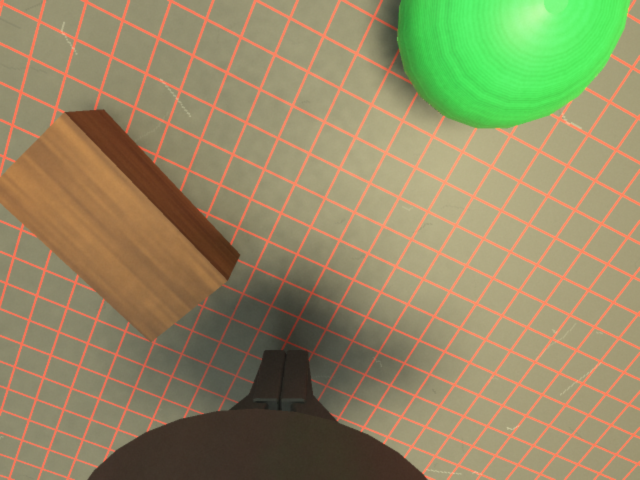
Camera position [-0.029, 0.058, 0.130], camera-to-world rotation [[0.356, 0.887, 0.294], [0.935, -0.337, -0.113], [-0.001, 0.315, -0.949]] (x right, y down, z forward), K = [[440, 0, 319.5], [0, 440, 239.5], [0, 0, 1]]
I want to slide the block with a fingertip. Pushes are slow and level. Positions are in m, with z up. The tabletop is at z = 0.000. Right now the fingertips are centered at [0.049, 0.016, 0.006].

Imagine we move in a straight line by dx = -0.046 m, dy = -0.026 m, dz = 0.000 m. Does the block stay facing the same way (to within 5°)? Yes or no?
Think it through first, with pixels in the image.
The push goes from [286, 374] to [150, 280].
In the image, it goes mostly left.
The center of mass is at [127, 226]. Projected to the push's height, it's at [133, 221].
The push's line passes below the center of mass.
Pushing left, below the center of mass, turns it clockwise.
Answer: No
